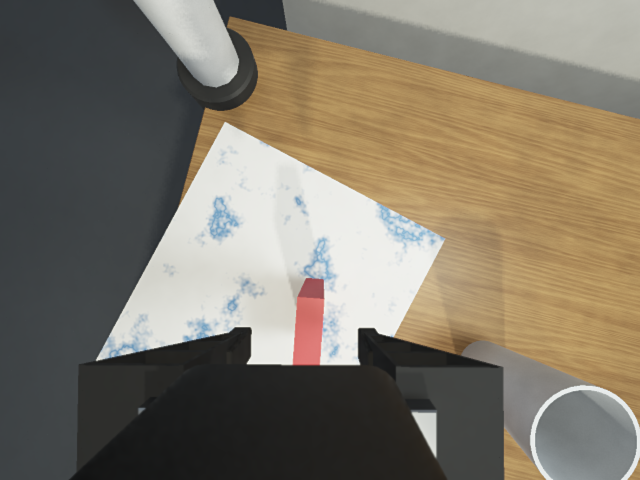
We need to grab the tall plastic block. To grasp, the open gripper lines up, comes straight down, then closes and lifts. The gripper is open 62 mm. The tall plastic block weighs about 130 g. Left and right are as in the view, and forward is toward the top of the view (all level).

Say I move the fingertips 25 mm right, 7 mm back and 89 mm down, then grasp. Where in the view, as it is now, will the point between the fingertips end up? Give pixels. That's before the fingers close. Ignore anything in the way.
(337, 312)

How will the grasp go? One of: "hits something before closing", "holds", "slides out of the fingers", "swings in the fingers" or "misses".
hits something before closing

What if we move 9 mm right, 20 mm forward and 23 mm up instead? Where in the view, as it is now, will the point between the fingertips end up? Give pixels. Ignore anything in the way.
(319, 320)

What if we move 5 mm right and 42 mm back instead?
(312, 415)

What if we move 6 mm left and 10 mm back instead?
(294, 359)

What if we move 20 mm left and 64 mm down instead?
(285, 312)

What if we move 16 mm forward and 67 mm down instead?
(310, 293)

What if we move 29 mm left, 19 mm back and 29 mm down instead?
(266, 352)

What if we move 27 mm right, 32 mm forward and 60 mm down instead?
(342, 275)

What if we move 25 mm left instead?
(262, 343)
